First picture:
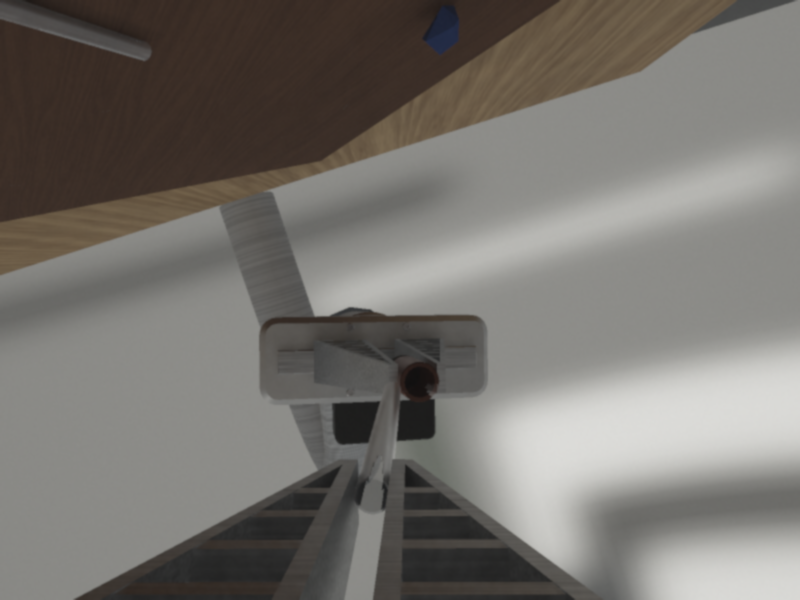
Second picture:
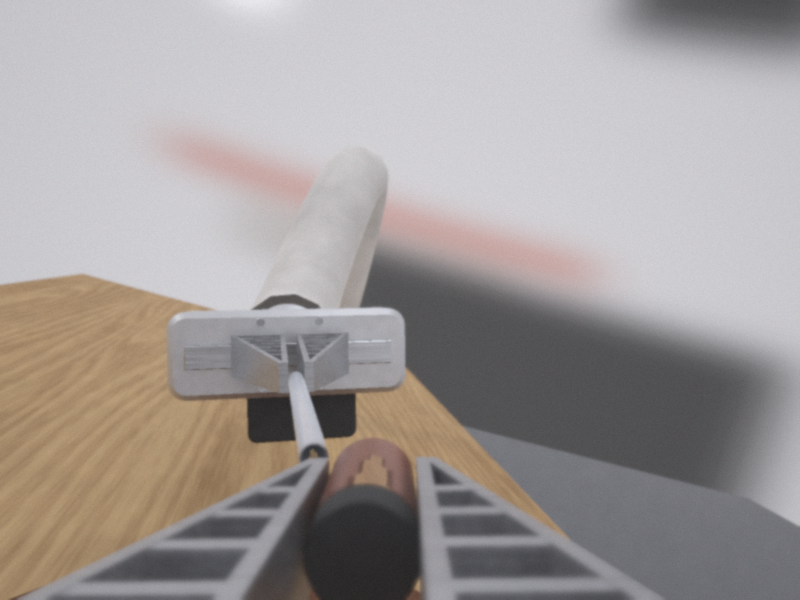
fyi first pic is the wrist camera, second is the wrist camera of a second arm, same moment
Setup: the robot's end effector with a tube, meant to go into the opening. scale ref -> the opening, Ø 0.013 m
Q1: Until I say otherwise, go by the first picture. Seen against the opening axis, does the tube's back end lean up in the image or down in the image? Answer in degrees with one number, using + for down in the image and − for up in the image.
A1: 1
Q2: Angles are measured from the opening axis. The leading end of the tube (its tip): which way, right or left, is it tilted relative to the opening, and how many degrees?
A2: Right, 11°
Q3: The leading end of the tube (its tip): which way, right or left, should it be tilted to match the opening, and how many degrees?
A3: Left, 11°
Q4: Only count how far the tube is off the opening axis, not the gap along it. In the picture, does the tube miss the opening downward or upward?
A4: It misses downward in the picture.
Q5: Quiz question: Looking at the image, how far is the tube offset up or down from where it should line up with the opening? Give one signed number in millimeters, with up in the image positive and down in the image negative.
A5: -2 mm
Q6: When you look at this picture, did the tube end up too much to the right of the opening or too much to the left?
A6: left
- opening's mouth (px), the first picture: (419, 382)
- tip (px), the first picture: (392, 390)
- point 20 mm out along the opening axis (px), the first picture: (430, 388)
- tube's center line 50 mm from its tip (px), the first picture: (388, 413)
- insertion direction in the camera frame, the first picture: [-0.17, 0.01, 0.98]
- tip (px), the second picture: (313, 457)
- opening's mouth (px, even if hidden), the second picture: (372, 478)
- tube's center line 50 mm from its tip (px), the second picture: (303, 414)
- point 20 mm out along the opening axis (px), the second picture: (375, 453)
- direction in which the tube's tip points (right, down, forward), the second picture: [0.20, 0.01, -0.98]
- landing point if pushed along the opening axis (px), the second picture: (306, 472)
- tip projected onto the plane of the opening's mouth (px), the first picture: (387, 386)
